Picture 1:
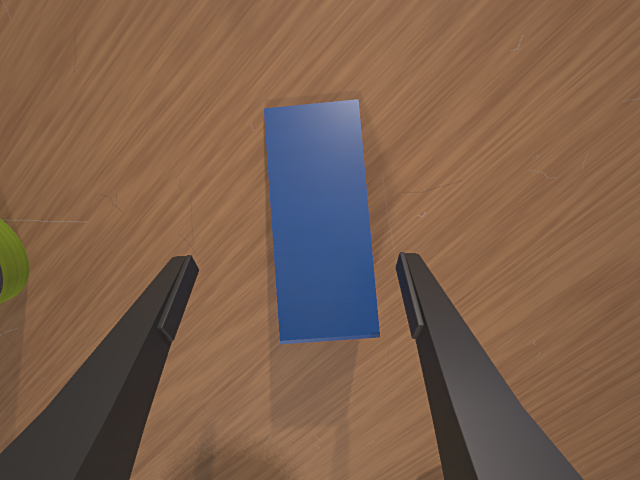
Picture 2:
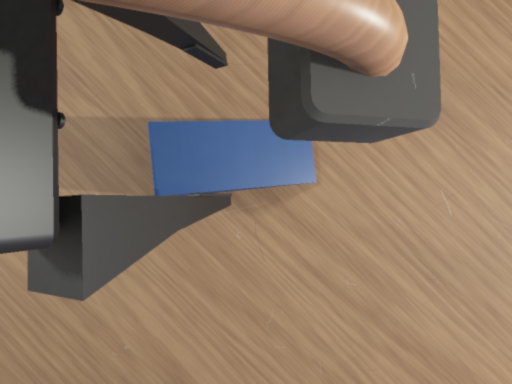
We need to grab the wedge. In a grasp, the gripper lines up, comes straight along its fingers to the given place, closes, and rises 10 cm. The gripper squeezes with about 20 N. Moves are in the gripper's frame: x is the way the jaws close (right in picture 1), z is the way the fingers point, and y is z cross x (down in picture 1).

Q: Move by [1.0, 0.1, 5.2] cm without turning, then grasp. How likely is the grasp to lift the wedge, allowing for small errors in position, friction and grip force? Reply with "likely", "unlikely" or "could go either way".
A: could go either way

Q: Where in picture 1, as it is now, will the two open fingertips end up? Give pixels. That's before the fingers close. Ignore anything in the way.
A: [248, 181] and [397, 179]
